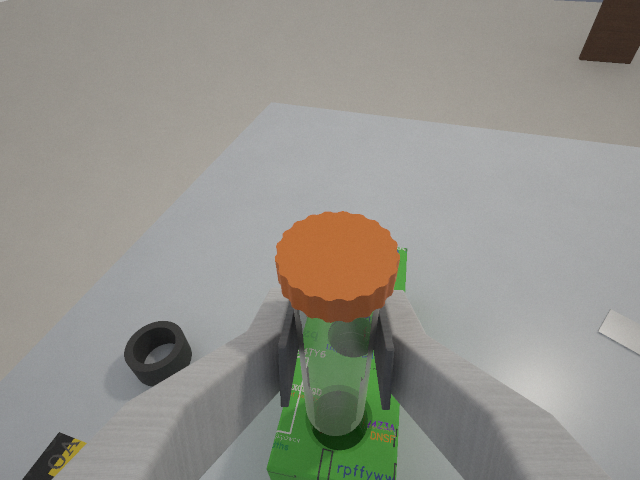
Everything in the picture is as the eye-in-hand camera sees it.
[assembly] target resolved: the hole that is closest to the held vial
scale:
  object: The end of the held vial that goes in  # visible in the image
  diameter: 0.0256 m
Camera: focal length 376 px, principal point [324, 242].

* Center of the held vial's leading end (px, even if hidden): [335, 405]
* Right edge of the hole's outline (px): [368, 418]
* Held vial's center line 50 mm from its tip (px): [335, 346]
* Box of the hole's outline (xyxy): [310, 388, 368, 448]
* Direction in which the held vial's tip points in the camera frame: [0.02, 0.71, 0.70]
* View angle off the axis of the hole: 21 degrees
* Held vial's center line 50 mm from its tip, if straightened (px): [335, 345]
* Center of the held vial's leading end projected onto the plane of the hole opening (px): [334, 414]

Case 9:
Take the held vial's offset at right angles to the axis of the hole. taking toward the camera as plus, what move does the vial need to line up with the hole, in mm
+1.3 mm

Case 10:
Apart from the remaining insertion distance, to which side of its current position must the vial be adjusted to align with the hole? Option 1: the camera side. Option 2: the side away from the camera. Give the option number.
1

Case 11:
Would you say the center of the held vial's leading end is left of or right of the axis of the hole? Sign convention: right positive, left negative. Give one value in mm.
-1.9

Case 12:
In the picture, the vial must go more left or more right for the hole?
More right

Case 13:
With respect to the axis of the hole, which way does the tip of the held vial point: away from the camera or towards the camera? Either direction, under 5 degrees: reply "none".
none
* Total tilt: 1 degree
